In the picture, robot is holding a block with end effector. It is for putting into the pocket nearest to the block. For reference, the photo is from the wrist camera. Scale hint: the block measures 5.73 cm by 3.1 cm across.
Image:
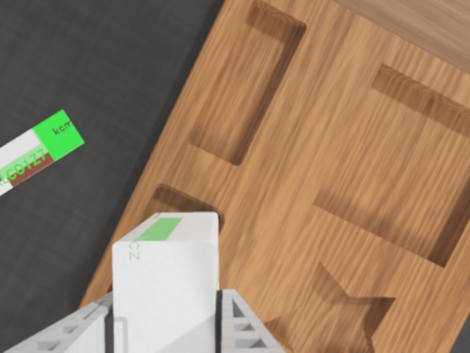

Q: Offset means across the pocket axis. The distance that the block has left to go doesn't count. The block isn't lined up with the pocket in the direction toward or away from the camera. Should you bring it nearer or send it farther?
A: Nearer

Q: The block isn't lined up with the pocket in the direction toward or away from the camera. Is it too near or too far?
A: Too far

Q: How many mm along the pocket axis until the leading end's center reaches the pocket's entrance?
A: 1.7 mm

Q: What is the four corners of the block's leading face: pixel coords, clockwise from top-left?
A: [153, 212], [217, 212], [219, 330], [155, 330]

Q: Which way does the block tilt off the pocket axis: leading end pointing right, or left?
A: right

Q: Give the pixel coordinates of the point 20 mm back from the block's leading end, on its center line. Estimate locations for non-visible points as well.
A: [179, 290]

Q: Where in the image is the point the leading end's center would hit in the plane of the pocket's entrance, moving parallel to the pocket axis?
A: [186, 270]

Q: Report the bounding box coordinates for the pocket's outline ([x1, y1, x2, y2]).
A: [101, 184, 224, 329]

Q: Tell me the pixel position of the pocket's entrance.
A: [163, 257]

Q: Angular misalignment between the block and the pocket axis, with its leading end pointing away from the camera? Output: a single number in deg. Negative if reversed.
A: 0.8

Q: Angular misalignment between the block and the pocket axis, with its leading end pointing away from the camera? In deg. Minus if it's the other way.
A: 0.8

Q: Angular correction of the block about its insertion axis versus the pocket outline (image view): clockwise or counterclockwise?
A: clockwise

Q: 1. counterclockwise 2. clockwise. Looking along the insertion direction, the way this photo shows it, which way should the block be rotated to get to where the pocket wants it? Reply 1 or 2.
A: 2

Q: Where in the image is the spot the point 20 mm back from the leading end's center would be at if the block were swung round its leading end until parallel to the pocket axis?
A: [182, 292]

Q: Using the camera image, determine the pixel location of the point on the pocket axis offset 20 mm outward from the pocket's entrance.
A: [154, 275]

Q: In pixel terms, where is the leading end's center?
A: [186, 271]

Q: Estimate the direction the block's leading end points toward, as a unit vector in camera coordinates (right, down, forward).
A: [0.00, -0.02, 1.00]
